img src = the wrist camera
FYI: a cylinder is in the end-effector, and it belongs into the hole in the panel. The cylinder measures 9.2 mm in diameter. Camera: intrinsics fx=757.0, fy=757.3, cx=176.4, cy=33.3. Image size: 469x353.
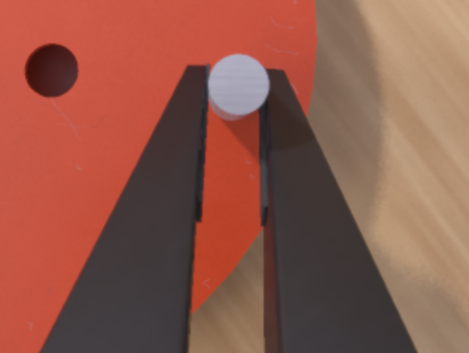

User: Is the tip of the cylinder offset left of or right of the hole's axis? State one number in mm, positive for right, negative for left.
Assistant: 38.2
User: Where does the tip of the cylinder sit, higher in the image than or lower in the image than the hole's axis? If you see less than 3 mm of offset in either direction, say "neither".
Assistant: Lower
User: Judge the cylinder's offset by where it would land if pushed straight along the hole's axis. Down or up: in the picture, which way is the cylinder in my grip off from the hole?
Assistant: down
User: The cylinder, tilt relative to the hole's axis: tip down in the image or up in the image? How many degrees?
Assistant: 0°
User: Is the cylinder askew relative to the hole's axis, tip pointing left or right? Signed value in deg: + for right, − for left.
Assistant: 0
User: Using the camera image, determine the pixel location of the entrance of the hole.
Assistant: (51, 70)
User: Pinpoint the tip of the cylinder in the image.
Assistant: (231, 97)
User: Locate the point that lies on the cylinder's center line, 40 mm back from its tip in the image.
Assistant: (238, 84)
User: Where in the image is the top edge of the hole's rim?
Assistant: (52, 43)
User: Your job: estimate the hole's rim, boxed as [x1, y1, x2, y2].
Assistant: [24, 43, 78, 97]
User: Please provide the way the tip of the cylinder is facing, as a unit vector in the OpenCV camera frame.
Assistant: [0.05, 0.13, 0.99]
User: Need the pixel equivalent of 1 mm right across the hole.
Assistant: 4.7
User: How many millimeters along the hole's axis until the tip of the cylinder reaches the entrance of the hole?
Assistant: Hard to tell when looking along the axis: probably 0 to 7 mm. A look from the side would settle it.
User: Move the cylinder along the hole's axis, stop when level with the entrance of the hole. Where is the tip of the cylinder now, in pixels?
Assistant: (231, 98)
